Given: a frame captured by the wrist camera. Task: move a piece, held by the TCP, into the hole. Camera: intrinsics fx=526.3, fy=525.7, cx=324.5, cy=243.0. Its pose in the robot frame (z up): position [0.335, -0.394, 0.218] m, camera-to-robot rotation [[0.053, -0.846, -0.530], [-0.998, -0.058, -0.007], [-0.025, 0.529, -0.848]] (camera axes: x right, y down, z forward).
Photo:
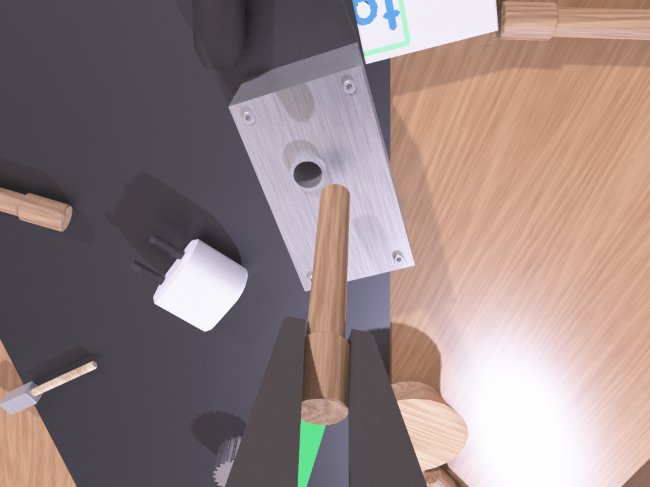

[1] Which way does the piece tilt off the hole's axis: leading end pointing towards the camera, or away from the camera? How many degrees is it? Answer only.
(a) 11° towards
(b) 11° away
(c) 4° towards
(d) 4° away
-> a
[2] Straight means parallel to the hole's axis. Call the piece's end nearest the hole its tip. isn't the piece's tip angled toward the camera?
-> yes
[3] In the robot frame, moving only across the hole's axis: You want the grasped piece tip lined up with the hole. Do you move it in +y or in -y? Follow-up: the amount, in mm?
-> 10.3 mm +y
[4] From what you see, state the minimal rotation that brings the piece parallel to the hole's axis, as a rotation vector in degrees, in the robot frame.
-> [1, 11, 0]
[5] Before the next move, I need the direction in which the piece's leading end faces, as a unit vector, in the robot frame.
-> [0.20, -0.02, -0.98]
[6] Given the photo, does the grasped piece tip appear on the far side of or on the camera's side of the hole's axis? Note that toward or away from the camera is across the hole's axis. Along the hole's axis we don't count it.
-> Far side
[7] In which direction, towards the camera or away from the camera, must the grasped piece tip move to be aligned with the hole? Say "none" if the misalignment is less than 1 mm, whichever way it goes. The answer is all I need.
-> Towards
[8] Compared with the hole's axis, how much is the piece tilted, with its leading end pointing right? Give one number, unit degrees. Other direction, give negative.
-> 1
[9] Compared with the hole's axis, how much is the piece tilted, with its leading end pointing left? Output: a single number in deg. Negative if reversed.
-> -1
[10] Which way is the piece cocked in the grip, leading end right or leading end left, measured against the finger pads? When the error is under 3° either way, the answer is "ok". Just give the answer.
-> ok
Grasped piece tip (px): [335, 195]
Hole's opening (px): [307, 174]
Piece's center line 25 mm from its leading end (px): [331, 245]
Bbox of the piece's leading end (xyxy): [320, 184, 350, 207]
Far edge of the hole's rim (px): [307, 187]
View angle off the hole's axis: 25°
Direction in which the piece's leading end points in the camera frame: [0.06, -0.68, 0.73]
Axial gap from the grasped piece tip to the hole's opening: 12.8 mm
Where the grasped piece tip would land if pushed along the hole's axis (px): [335, 180]
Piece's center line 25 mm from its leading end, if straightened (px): [334, 232]
